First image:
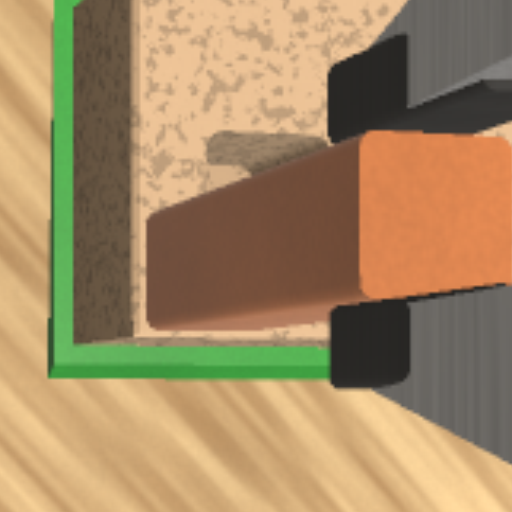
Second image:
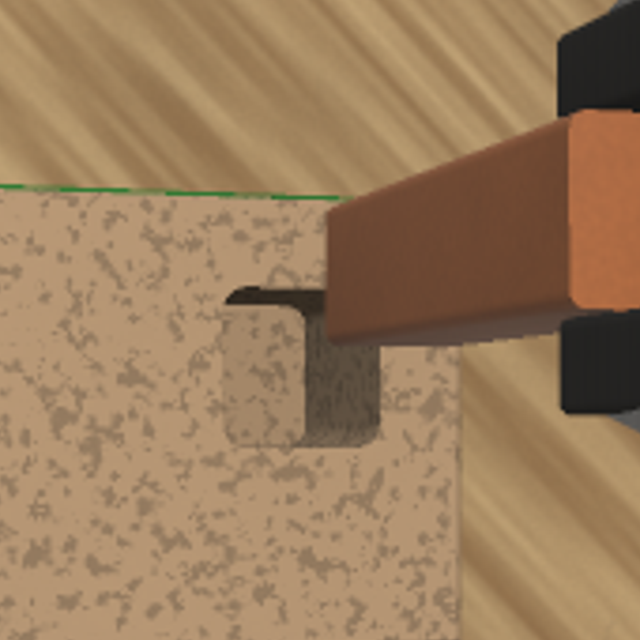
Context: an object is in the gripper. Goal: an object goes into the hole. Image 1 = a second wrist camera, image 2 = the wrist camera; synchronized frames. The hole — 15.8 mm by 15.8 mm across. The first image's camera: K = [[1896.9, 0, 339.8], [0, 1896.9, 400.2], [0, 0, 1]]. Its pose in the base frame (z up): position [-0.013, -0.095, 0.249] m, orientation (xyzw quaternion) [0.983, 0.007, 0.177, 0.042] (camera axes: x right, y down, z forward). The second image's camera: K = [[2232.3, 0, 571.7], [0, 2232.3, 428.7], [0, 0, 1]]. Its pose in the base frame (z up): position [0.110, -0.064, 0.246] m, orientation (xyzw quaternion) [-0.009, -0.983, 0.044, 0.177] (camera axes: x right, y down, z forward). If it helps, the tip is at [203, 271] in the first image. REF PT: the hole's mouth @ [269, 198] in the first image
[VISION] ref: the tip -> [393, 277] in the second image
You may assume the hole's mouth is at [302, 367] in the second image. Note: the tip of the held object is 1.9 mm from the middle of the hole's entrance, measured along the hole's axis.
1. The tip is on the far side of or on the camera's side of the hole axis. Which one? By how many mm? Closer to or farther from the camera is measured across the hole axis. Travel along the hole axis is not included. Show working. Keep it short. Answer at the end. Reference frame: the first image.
The first image: tip at [203, 271], hole at [269, 198]
The second image: tip at [393, 277], hole at [302, 367]
Let g be the gap along the axis, d the offset away from the first image's camera, and s the offset downward in the first image
s ≈ 6.2 mm
In the first image it looks -10.0 mm out along the axis: 0.33 g + 0.94 d - 0.04 s = -10.0
In the second image it looks 10.0 mm out along the axis: 0.24 g - 0.96 d - 0.16 s = 10.0
Solving: g = 1.8 mm, d = -11.0 mm
Final answer: Camera's side, 11.0 mm
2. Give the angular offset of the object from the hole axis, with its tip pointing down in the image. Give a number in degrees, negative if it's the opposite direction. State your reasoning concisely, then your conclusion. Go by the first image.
Tip at [203, 271]
50 mm back along its center line: [356, 236]
If it were straight, that would be at [356, 236]
The difference has a component of 0.0 px down in the image
At about 10.84 px/mm, that's 0.0 / 10.84 = 0.0 mm
Its back end leans asin(0.0 / 50) = 0° that way
Final answer: 0
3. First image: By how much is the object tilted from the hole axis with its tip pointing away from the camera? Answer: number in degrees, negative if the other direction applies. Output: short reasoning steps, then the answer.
Tip at [203, 271]
50 mm back along its center line: [356, 236]
If it were straight, that would be at [356, 236]
The difference has a component of 0.0 px towards the camera
At about 10.06 px/mm, that's 0.0 / 10.06 = 0.0 mm
Its back end leans asin(0.0 / 50) = 0° that way
Final answer: 0
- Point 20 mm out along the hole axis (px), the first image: [327, 180]
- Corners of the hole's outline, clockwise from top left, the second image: [222, 286], [379, 289], [379, 447], [222, 448]
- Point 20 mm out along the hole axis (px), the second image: [354, 361]
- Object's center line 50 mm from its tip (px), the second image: [567, 234]
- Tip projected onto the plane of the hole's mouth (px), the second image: [387, 278]
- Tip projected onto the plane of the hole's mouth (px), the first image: [199, 272]
